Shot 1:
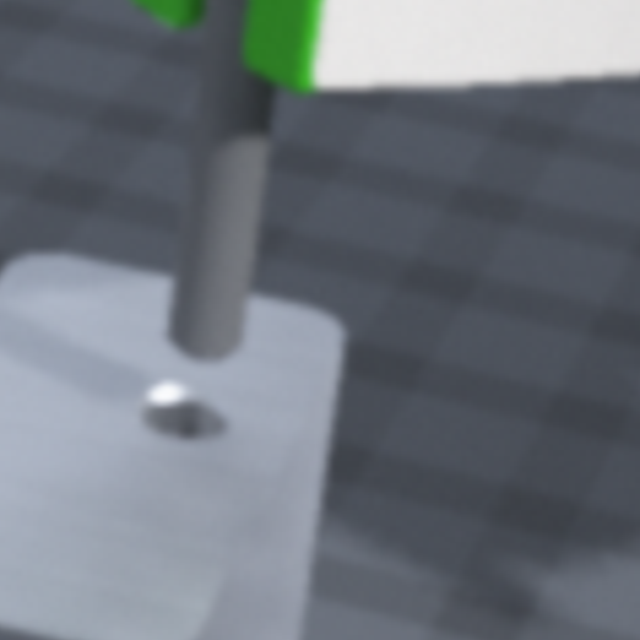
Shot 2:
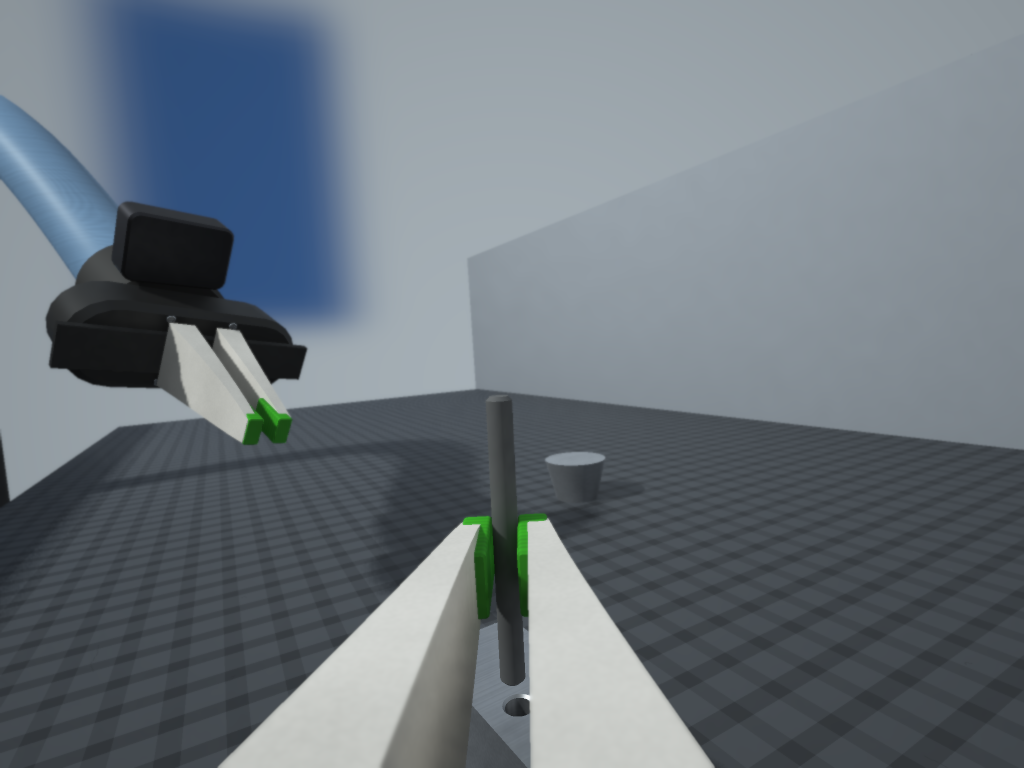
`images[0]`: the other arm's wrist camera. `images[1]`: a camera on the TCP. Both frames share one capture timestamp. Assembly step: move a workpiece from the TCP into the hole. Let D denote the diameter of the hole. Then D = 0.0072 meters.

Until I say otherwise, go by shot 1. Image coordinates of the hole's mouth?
(184, 413)
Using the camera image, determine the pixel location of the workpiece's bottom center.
(203, 348)
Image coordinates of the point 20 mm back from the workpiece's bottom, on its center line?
(230, 129)
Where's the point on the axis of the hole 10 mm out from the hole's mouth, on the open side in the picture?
(197, 308)
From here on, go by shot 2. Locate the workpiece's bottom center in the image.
(512, 680)
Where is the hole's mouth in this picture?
(518, 704)
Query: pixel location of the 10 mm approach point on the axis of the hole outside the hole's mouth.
(516, 667)
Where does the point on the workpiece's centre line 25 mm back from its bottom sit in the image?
(508, 585)
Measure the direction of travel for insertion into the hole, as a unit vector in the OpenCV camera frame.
[0.06, 1.00, 0.08]
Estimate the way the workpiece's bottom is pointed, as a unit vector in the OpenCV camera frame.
[0.05, 0.99, 0.09]
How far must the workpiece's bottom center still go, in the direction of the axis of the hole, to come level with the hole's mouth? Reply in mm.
6.7 mm
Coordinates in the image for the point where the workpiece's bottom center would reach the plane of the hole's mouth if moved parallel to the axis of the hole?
(514, 705)
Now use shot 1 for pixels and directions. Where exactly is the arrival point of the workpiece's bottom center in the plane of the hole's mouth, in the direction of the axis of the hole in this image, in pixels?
(194, 418)
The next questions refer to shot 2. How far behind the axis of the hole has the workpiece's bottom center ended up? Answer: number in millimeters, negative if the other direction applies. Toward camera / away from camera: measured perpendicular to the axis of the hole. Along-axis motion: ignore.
-0.1
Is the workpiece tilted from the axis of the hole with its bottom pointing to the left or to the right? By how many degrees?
Left, 0.7 deg
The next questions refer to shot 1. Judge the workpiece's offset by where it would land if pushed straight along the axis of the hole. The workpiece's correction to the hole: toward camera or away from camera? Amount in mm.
Away from camera, 0.7 mm.
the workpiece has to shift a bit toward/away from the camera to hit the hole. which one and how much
away, 0.7 mm
